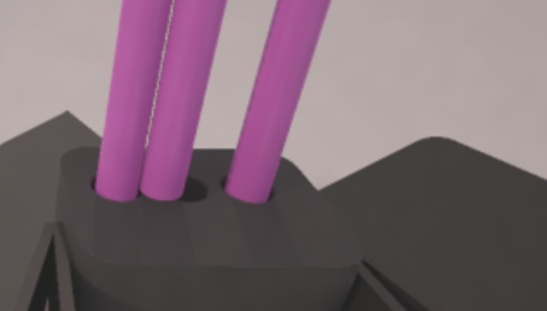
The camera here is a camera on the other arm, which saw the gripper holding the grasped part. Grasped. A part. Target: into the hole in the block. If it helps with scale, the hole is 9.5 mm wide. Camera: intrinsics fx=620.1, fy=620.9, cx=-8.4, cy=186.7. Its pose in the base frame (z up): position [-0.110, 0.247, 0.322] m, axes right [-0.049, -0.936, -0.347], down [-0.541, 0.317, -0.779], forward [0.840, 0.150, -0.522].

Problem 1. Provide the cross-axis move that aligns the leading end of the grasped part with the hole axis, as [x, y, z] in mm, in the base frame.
[2.2, -4.6, -1.9]
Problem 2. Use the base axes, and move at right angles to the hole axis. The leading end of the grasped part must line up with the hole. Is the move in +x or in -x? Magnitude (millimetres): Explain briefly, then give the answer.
Move right ≈ 3.7 mm, along [-0.39, -0.85, -0.35]
Move away from the camera ≈ 3.9 mm, along [0.92, -0.36, -0.15]
x: 3.7 × -0.39 + 3.9 × 0.92 = 2.1 mm
=> +x, 2.1 mm
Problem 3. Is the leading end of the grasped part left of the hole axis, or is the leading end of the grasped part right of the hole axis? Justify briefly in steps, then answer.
Leading end at [160, 188], hole at [182, 186]
Gap along the axis ≈ 0.9 mm
Pushed straight in, it lands at [160, 193]
Its miss has a component of 20.4 px left
Scale that way ≈ 5.52 px/mm
Offset = 20.4 / 5.52 = 3.7 mm
=> Left
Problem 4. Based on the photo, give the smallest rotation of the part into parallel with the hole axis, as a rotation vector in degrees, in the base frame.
[0, 0, 0]
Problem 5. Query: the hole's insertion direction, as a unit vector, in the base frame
[0.00, 0.38, -0.93]
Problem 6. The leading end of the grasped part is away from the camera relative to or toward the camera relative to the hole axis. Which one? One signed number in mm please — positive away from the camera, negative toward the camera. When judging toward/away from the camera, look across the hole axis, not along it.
-3.9
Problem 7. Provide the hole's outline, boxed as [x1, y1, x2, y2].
[157, 173, 208, 200]
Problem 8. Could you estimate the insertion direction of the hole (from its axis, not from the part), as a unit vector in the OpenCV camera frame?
[-0.03, 0.84, 0.54]
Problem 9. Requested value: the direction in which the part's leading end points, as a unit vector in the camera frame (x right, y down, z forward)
[-0.03, 0.84, 0.54]
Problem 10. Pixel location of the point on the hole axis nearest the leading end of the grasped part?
[183, 182]
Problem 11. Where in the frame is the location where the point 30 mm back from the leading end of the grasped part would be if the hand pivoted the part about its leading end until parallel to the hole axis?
[194, 31]
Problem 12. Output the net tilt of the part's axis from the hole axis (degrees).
0°
